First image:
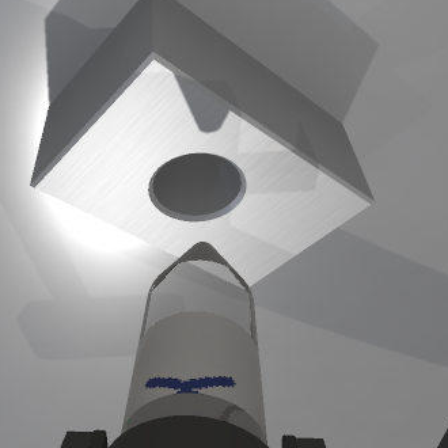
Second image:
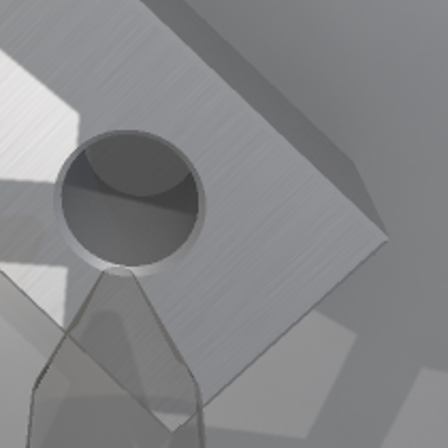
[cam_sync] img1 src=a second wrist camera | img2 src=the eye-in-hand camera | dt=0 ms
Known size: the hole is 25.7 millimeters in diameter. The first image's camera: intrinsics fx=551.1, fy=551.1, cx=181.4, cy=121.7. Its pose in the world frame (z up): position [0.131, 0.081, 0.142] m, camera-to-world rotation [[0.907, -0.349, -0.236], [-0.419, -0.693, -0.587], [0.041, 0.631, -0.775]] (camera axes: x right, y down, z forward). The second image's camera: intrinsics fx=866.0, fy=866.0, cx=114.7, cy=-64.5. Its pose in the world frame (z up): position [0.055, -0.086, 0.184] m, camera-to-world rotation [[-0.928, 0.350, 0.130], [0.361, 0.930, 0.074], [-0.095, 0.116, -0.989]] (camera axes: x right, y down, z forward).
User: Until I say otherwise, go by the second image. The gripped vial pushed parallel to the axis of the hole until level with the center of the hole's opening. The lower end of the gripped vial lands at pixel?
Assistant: (129, 214)
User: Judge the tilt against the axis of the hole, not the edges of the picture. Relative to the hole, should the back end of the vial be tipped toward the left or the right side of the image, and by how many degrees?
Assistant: Toward the left side, 7.9 degrees
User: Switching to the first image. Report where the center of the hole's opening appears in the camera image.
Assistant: (197, 189)
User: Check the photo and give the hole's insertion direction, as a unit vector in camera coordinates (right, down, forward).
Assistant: [-0.04, -0.63, 0.77]
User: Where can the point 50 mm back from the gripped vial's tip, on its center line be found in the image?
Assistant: (194, 420)
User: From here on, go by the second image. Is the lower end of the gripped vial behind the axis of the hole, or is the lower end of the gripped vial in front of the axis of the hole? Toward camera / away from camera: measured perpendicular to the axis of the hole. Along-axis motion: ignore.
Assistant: behind
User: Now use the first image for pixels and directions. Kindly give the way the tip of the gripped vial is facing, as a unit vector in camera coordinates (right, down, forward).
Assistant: [0.06, -0.34, 0.94]
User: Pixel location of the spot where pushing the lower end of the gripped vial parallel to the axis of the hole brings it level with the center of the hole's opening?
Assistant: (197, 184)
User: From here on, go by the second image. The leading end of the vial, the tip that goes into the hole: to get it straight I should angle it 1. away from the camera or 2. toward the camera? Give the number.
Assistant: 1
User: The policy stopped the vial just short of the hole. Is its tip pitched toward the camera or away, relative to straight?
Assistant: Its tip is pitched toward the camera.
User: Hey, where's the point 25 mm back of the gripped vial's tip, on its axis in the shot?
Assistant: (116, 430)
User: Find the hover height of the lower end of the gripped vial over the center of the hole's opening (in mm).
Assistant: 23.7 mm
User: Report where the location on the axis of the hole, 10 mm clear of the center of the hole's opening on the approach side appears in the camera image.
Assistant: (124, 228)
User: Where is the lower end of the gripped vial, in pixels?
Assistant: (117, 279)
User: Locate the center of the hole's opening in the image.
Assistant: (129, 203)
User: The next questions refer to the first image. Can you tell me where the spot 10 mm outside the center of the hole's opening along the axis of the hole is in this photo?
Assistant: (199, 215)
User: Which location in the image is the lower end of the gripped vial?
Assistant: (202, 251)
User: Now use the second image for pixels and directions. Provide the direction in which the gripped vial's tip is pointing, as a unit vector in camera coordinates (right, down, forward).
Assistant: [0.01, -0.44, 0.90]
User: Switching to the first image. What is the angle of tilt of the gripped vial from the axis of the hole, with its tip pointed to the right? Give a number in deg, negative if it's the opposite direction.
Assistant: 4.3
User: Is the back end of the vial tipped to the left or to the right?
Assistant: left
